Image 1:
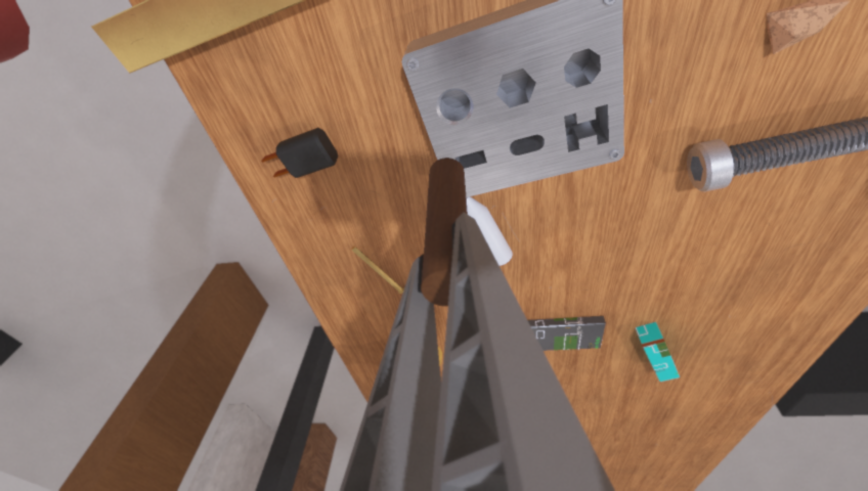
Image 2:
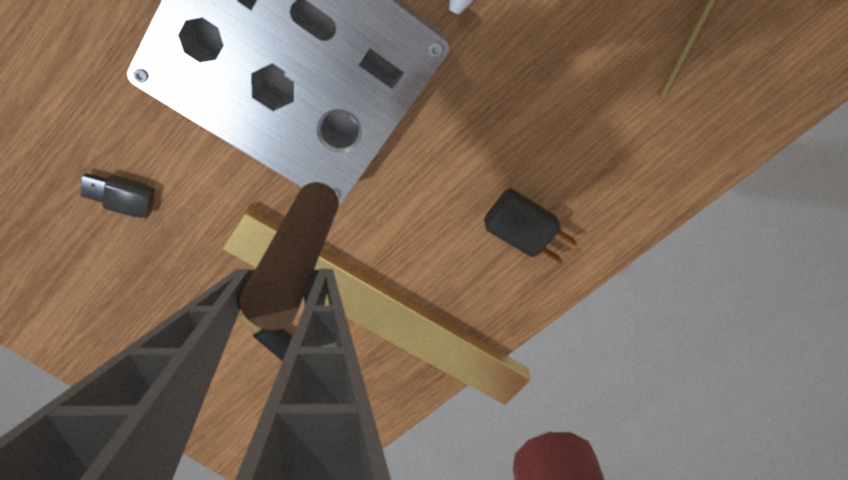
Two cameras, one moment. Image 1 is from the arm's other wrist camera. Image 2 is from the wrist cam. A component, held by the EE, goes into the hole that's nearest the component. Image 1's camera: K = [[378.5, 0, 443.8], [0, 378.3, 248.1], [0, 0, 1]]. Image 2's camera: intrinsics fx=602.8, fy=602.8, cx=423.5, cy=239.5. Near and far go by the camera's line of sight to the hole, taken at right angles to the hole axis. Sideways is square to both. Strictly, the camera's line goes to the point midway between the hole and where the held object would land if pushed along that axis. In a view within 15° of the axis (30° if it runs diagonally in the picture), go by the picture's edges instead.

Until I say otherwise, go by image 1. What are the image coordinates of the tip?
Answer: (446, 173)
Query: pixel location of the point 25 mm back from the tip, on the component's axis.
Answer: (446, 207)
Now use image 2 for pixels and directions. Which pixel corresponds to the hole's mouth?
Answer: (339, 131)
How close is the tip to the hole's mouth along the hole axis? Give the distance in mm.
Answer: 73.4 mm
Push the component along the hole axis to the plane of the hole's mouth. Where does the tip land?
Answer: (339, 136)
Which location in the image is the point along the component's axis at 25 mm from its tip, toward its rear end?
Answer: (302, 233)
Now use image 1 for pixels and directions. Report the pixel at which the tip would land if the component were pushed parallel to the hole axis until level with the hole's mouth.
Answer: (451, 104)
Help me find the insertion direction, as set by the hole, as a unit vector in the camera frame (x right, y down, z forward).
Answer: [0.04, -0.67, 0.74]
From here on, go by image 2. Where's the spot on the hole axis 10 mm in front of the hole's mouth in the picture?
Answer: (337, 138)
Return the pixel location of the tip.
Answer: (318, 201)
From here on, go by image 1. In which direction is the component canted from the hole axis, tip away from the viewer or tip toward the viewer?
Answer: Away
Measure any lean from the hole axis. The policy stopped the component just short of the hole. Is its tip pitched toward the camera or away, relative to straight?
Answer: Its tip is pitched away from the camera.
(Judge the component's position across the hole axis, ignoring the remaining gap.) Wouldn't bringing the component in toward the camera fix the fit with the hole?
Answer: No
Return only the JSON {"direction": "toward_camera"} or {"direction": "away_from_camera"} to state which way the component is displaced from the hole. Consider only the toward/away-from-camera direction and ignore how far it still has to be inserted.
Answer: {"direction": "toward_camera"}
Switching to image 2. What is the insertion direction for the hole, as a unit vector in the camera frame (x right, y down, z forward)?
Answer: [-0.02, -0.47, 0.88]
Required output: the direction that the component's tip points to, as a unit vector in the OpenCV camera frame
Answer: [0.03, -0.46, 0.89]
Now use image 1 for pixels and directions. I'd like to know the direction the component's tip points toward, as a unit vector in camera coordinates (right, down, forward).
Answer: [0.00, -0.64, 0.77]
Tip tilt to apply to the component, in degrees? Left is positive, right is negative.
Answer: -2°
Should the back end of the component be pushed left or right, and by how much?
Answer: Left, 2°
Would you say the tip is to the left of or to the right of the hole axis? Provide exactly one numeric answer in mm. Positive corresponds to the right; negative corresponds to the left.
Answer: -1.7
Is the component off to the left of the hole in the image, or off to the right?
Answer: It's off to the left.
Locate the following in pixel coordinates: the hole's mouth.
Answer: (454, 107)
